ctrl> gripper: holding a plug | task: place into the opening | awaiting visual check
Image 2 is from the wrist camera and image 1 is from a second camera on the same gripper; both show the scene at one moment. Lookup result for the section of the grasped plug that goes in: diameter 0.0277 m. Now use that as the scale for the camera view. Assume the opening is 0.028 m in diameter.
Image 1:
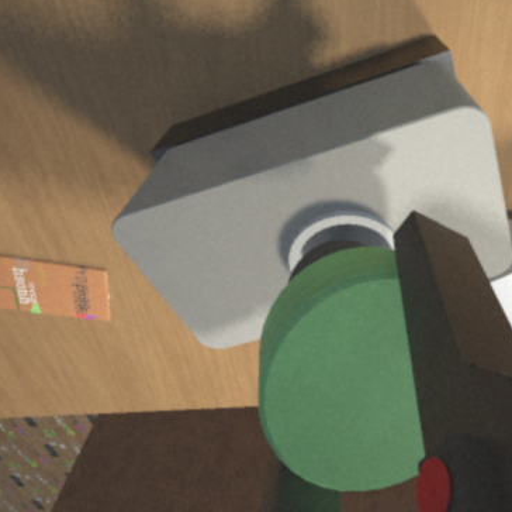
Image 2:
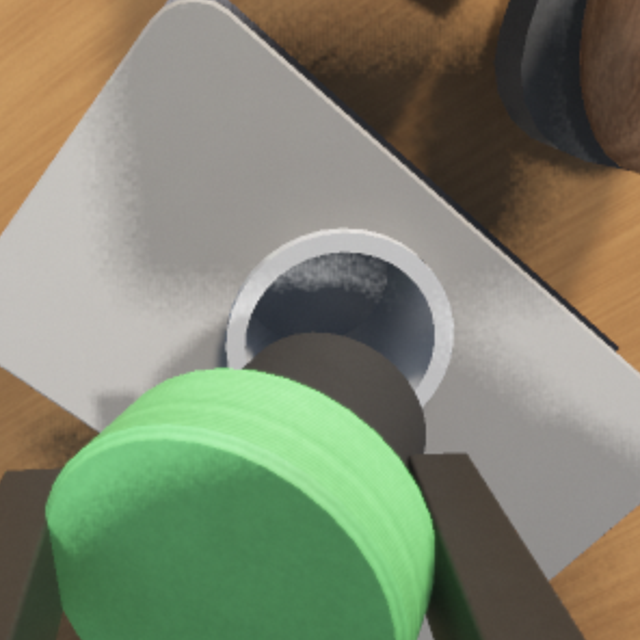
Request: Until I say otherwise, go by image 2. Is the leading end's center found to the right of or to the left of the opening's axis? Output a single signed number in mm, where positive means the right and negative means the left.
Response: -5

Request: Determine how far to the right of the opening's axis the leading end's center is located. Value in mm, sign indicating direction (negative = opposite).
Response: -5

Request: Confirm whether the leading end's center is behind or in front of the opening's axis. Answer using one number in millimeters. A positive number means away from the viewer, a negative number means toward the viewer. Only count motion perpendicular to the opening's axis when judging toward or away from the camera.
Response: +4

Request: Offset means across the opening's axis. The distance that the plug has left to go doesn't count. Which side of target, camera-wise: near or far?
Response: Far.

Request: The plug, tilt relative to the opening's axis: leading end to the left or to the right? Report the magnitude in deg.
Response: right, 23.8 degrees

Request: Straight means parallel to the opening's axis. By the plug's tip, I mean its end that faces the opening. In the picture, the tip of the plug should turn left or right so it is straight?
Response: left
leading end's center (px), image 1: [339, 290]
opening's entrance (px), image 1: [346, 262]
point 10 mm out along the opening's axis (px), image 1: [347, 287]
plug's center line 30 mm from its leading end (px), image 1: [368, 358]
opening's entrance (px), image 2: [339, 345]
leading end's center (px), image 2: [326, 424]
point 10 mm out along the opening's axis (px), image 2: [349, 371]
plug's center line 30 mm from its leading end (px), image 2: [239, 557]
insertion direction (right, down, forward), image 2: [-0.01, -0.43, 0.90]
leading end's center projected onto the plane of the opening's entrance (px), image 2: [314, 375]
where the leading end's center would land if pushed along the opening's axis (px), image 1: [338, 247]
